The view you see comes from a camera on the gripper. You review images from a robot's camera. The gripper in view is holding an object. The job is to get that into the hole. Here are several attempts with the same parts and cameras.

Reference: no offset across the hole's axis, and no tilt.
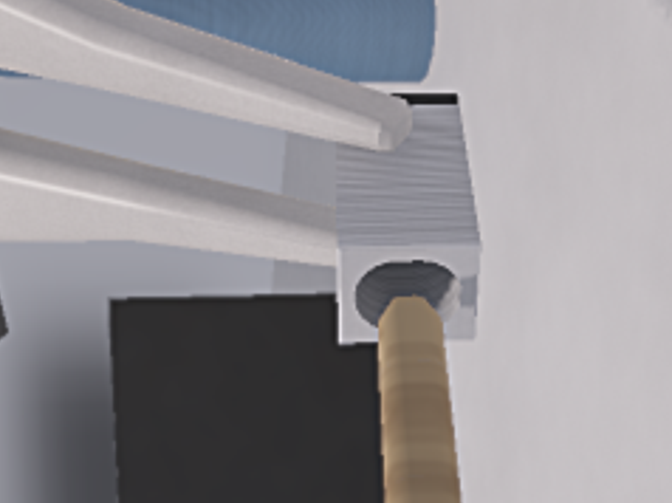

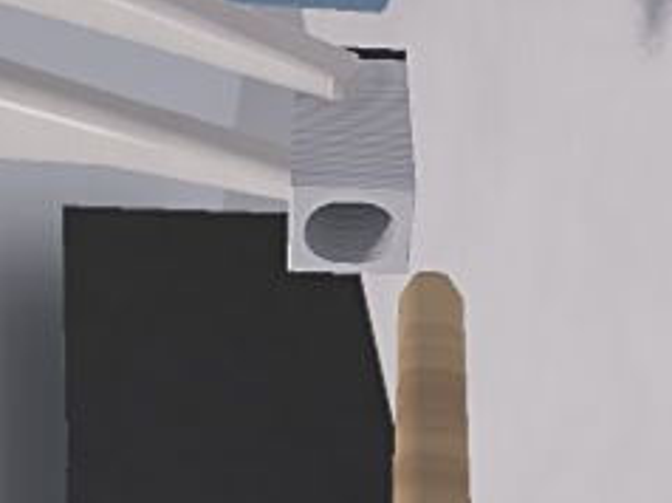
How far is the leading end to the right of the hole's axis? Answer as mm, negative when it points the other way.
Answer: +10
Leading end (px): [430, 281]
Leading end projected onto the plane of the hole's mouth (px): [420, 161]
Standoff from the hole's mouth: 26 mm
